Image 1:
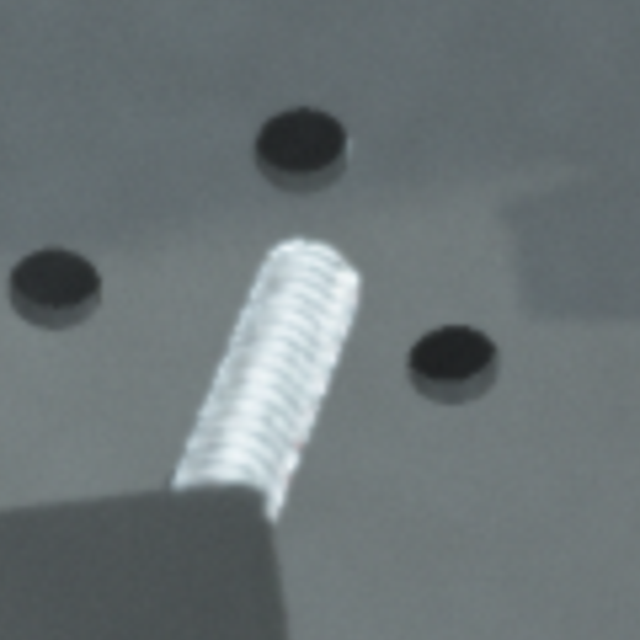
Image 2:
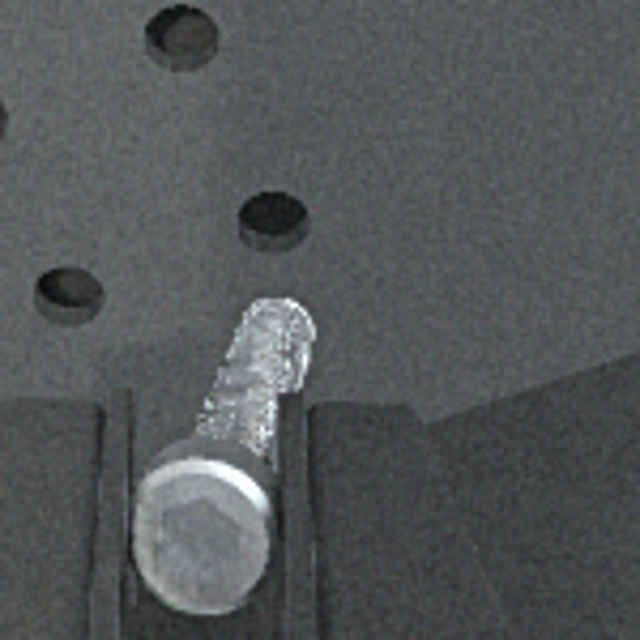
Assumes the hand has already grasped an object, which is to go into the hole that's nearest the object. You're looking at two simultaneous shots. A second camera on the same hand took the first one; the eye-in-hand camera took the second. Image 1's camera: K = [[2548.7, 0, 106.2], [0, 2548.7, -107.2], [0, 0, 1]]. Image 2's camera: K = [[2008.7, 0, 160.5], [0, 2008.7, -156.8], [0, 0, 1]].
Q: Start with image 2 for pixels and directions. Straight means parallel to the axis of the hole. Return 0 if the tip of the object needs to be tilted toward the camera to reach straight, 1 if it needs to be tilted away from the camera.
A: 0
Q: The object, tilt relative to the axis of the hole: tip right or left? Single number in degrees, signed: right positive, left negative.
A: 7
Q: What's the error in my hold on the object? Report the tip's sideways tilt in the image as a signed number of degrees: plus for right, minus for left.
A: 7°
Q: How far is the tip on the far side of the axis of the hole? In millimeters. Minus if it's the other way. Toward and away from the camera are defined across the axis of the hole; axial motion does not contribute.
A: 0
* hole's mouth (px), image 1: [302, 151]
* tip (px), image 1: [313, 276]
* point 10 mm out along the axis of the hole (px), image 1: [309, 229]
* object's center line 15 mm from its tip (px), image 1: [241, 455]
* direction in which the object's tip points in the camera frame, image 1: [0.33, -0.54, 0.78]
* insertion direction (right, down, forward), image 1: [0.02, -0.39, 0.92]
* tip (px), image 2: [277, 332]
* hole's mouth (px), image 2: [272, 222]
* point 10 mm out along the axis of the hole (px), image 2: [276, 291]
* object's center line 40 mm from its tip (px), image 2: [203, 530]
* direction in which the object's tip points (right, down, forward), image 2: [0.17, -0.05, 0.98]
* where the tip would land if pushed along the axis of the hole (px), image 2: [272, 222]
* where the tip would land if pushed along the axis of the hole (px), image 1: [301, 151]
